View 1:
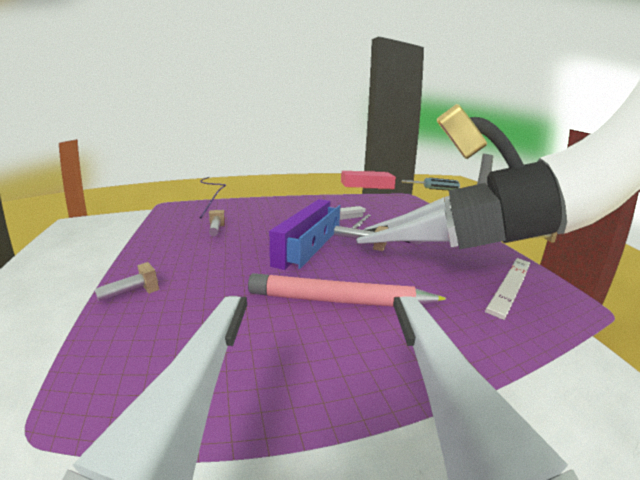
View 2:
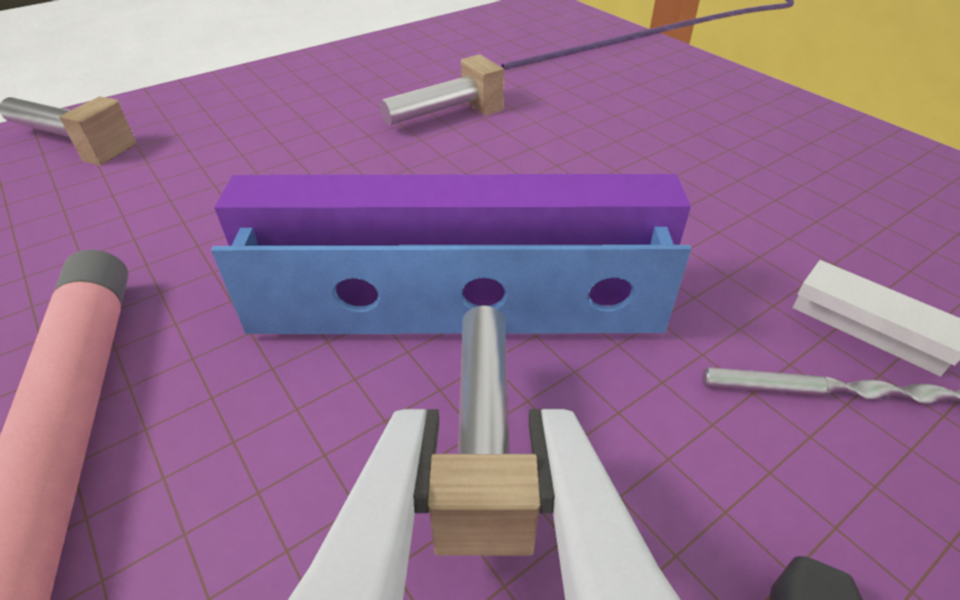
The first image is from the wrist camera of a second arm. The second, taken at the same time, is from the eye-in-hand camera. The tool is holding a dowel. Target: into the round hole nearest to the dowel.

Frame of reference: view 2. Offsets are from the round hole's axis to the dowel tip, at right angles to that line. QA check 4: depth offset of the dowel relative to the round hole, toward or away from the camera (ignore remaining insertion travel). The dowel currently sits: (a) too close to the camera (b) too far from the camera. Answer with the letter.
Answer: a

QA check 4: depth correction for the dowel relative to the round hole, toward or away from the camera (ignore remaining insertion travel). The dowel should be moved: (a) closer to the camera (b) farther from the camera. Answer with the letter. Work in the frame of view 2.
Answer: b

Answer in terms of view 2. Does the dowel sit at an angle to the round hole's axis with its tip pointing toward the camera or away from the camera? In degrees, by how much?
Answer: 1° away
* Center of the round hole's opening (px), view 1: (325, 230)
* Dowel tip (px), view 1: (335, 230)
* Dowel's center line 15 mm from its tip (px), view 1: (350, 233)
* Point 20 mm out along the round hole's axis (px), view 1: (344, 233)
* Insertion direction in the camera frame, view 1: [-0.93, -0.17, 0.31]
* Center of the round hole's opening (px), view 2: (483, 295)
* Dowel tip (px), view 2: (483, 321)
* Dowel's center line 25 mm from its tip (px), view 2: (483, 408)
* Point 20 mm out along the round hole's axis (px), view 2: (484, 356)
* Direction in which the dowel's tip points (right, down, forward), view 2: [0.00, -0.68, 0.73]
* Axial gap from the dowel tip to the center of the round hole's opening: 10.5 mm
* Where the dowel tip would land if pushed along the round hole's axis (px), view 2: (483, 290)
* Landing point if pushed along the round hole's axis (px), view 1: (325, 229)
